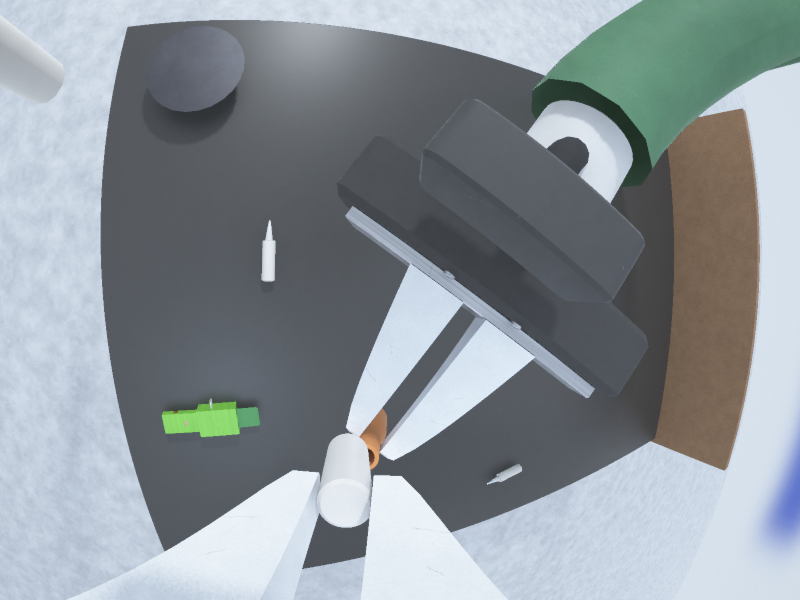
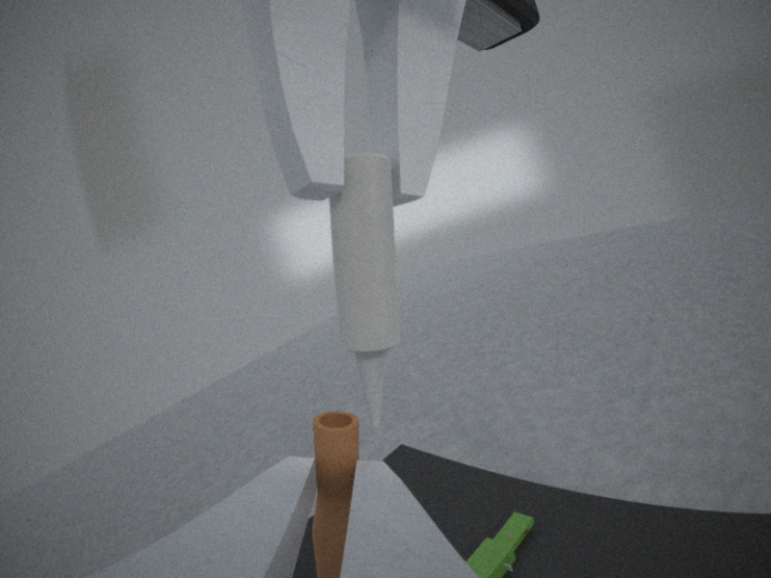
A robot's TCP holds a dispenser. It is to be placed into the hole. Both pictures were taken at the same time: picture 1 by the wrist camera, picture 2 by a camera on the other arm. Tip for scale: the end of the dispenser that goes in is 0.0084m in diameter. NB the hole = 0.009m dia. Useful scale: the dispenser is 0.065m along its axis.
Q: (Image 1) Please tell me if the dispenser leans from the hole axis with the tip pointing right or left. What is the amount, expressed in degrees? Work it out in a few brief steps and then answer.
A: Tip at (348, 435)
50 mm back along its center line: (346, 482)
If it were straight, that would be at (330, 481)
The difference has a component of 16.0 px right
At about 3.56 px/mm, that's 16.0 / 3.56 = 4.5 mm
Its tail end leans asin(4.5 / 50) = 5° that way, so its tip points left
Answer: 5 degrees left

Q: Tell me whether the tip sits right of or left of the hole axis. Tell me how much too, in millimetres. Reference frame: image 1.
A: 8.5 mm left

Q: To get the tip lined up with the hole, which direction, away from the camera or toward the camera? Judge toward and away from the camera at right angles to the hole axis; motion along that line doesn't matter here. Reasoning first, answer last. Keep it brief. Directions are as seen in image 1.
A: Image 1: tip at (348, 435), hole at (363, 457)
Image 2: tip at (375, 425), hole at (335, 420)
Let g be the gap along the axis, d the offset away from image 1's camera, and s the offset to the right in image 1
s ≈ -8.5 mm
In image 1 it looks -7.7 mm out along the axis: 0.33 g + 0.94 d + 0.07 s = -7.7
In image 2 it looks -1.6 mm out along the axis: 0.89 g + 0.44 d - 0.1 s = -1.6
Solving: g = 1.2 mm, d = -8.0 mm
Answer: away
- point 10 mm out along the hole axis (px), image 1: (362, 465)
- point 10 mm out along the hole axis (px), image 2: (335, 386)
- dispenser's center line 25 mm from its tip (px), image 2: (369, 331)
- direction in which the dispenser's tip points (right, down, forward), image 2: [0.05, 0.99, 0.15]
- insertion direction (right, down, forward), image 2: [-0.02, 0.99, 0.10]
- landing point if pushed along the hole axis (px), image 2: (375, 429)
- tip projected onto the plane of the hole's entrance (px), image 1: (349, 434)

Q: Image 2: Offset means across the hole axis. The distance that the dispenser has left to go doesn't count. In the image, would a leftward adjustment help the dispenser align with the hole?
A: Yes

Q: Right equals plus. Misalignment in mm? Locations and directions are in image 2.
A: 10.4 mm
